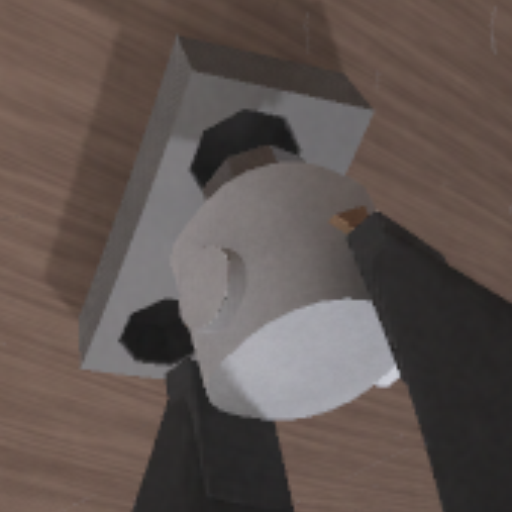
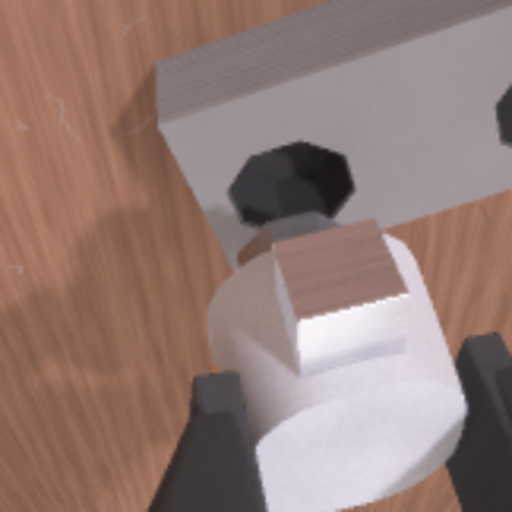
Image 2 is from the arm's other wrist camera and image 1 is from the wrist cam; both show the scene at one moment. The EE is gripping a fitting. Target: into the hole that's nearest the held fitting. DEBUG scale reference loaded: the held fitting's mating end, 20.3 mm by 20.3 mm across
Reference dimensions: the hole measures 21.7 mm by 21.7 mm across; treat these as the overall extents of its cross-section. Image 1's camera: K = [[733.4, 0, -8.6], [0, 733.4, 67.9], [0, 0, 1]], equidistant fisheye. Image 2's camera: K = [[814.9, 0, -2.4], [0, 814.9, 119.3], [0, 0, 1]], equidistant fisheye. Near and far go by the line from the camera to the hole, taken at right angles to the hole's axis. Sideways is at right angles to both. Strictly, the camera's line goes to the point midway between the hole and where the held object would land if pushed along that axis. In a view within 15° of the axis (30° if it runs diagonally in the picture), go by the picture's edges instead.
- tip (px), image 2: [294, 256]
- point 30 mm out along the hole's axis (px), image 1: [285, 250]
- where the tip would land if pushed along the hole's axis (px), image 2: [285, 201]

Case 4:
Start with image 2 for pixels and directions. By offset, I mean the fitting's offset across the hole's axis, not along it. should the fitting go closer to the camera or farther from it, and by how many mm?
closer to the camera, 2 mm

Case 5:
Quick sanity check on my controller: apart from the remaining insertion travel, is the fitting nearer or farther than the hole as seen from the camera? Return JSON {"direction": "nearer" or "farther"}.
{"direction": "farther"}
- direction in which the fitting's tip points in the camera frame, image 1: [0.03, -0.55, 0.83]
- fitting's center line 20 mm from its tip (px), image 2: [323, 342]

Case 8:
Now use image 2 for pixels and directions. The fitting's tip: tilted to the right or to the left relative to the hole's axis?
left
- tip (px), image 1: [255, 186]

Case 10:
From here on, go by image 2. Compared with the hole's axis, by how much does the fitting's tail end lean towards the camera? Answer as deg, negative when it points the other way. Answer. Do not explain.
4

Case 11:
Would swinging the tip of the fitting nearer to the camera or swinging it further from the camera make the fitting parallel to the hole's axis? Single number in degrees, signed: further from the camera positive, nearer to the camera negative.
-4
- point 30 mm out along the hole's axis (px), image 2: [314, 325]
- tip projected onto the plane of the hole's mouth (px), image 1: [240, 150]
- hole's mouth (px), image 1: [246, 160]
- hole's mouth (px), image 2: [292, 191]
